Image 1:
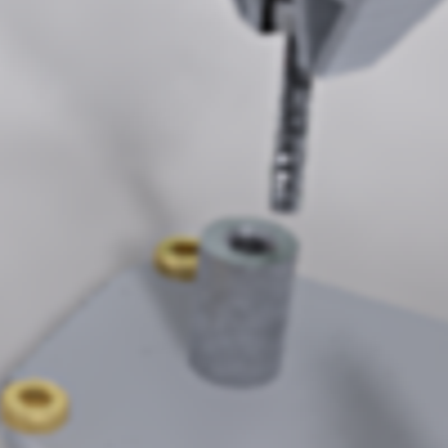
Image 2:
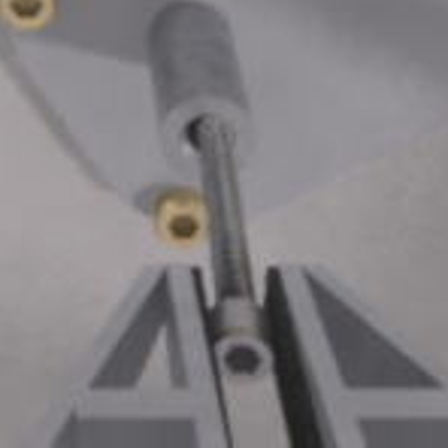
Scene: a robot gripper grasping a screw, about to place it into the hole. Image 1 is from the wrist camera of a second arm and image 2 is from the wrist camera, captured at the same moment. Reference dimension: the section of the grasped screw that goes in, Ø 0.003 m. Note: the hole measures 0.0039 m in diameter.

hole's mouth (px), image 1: [249, 240]
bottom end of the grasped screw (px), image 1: [284, 208]
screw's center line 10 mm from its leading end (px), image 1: [294, 105]
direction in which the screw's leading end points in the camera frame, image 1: [0.00, 0.87, 0.50]
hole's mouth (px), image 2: [207, 139]
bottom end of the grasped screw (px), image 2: [214, 129]
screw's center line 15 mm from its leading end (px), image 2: [234, 293]
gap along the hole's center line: 2.6 mm
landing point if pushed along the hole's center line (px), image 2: [210, 107]
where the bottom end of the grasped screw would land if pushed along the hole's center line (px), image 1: [281, 233]
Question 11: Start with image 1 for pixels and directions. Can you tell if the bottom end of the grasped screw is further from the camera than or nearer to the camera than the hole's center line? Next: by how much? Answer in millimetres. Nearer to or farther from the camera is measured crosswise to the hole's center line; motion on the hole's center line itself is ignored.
further, 2.0 mm
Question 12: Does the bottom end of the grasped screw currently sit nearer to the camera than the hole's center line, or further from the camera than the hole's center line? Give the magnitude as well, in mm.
further, 2.0 mm
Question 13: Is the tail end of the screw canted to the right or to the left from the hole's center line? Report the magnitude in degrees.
left, 2°
